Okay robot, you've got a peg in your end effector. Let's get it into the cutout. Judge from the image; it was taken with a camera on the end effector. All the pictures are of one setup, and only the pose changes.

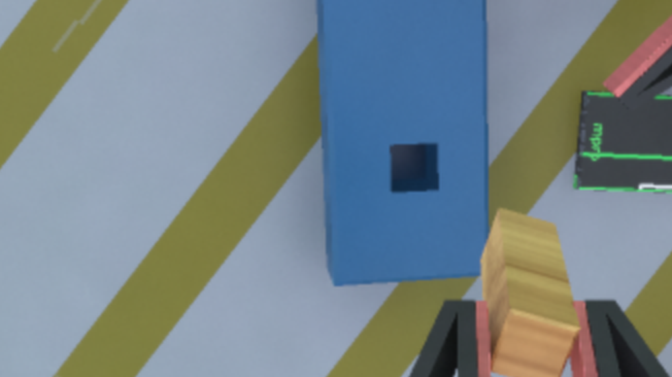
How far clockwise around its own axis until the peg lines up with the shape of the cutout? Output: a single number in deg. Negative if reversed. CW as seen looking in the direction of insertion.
-17

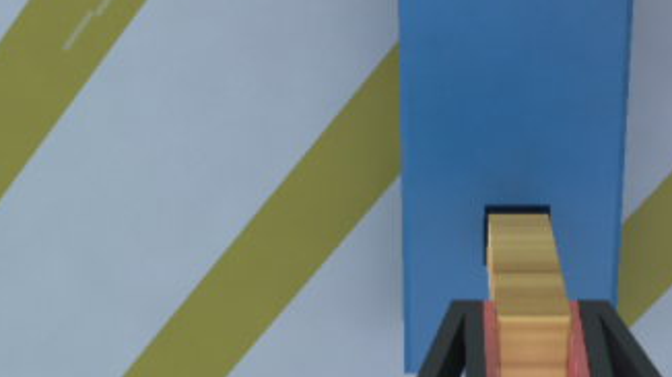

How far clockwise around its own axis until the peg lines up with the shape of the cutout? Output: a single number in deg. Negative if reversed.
0

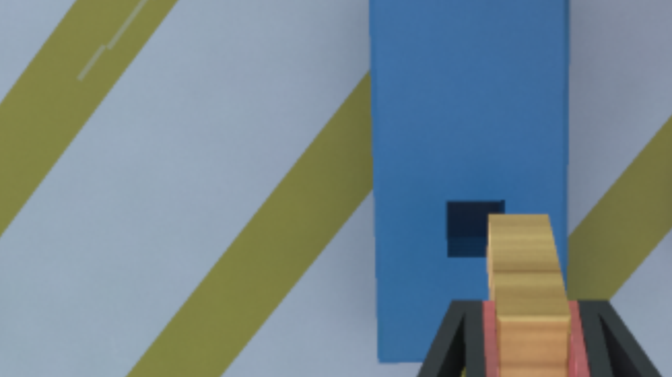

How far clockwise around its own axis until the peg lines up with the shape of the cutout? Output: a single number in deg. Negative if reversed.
-1

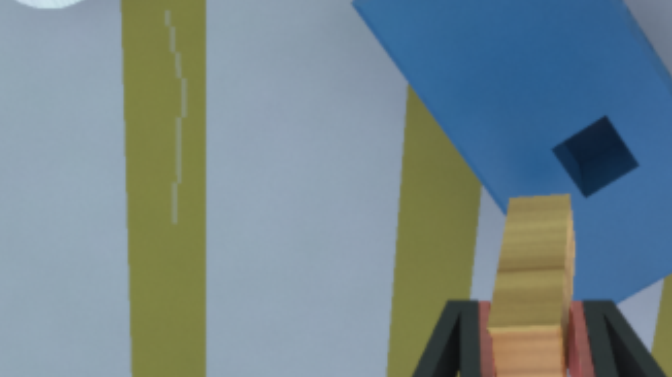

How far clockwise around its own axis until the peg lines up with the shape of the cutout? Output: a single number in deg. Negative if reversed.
-27

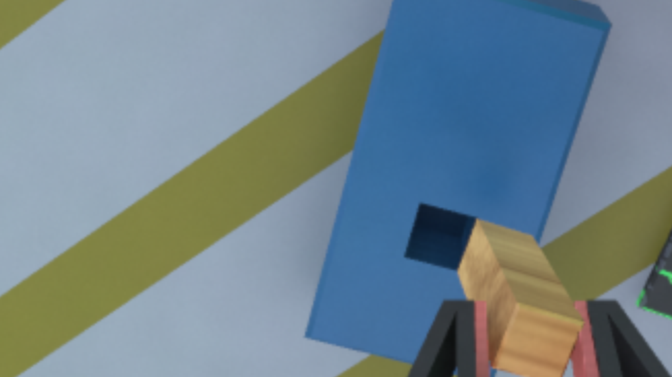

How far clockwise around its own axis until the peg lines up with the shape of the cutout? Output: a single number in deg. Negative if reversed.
-4
